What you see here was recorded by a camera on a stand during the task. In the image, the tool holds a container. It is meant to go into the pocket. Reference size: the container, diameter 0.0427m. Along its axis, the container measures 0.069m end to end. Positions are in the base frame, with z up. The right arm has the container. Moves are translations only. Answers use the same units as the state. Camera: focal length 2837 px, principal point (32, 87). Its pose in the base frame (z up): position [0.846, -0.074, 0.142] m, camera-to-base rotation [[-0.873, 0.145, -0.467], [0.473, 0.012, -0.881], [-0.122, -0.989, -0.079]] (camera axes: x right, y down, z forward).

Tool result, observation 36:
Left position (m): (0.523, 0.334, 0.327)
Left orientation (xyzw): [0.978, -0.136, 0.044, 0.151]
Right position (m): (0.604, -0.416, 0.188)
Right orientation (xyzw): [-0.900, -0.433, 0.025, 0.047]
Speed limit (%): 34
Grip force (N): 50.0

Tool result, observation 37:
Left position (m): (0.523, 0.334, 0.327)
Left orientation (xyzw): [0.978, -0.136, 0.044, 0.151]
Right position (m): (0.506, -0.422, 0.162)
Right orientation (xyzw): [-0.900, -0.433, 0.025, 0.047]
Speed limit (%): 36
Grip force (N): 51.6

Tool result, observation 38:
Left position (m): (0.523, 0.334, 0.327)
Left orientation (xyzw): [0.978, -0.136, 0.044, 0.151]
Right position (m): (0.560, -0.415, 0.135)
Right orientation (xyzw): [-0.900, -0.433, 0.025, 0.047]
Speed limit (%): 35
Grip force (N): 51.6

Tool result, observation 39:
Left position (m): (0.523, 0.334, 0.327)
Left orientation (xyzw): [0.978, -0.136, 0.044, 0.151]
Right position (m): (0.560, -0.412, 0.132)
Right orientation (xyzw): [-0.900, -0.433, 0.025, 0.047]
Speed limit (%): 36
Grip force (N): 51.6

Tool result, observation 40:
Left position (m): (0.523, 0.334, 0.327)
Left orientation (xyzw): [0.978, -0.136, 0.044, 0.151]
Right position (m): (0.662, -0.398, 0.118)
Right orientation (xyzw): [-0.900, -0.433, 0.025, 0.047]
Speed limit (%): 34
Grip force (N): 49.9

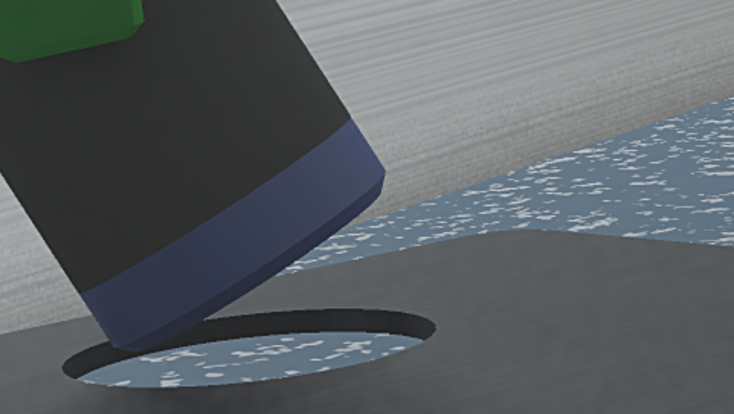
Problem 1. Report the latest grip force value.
49.9 N
